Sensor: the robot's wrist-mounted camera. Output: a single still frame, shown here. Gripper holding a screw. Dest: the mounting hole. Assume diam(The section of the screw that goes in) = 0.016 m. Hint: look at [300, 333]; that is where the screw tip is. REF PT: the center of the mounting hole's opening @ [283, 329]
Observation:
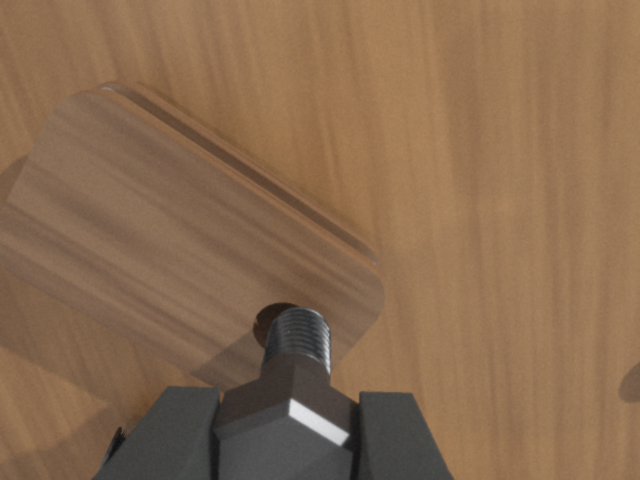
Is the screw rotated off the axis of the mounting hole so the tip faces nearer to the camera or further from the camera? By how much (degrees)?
5° further

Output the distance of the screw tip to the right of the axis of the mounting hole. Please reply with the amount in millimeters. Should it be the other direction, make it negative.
4.3

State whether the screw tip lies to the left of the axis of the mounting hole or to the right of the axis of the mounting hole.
right

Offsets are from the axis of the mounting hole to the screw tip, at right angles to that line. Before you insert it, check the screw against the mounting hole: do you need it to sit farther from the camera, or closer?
Farther

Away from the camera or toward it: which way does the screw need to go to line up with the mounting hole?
away
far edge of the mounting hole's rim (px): [280, 355]
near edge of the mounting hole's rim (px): [286, 302]
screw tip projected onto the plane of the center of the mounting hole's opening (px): [300, 326]
